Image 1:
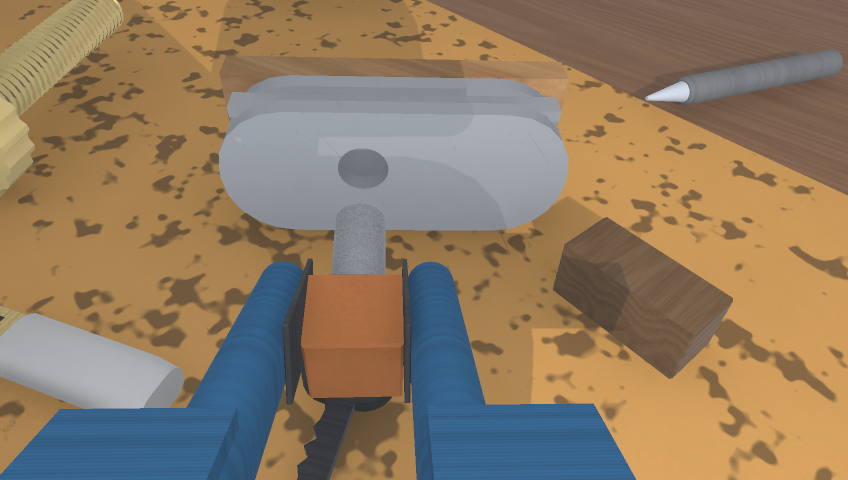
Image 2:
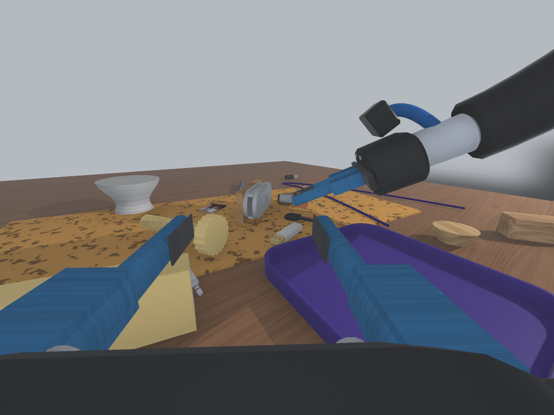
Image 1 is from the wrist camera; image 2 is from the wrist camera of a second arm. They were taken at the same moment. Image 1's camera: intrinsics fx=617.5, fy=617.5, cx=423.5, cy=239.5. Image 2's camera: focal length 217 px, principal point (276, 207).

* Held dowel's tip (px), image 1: (360, 221)
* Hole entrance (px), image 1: (363, 169)
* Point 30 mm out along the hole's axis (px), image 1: (358, 254)
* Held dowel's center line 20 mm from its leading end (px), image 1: (357, 293)
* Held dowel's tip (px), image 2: (280, 197)
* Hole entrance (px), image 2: (263, 198)
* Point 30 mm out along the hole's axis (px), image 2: (284, 200)
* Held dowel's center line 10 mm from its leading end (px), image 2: (287, 198)
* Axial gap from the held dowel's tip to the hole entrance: 23 mm
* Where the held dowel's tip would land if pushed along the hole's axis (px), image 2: (263, 196)
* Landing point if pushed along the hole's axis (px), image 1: (364, 158)

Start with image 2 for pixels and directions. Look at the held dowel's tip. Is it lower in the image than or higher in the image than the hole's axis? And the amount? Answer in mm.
3 mm higher

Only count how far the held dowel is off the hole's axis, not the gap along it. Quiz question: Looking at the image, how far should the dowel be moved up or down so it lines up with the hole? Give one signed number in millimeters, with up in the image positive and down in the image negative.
-3 mm

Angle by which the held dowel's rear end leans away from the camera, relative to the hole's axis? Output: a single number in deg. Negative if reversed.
1

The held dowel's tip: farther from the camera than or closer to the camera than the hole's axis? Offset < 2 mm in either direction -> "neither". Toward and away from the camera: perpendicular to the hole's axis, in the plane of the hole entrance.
neither

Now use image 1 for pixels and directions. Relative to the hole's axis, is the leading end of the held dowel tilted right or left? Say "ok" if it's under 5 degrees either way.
ok
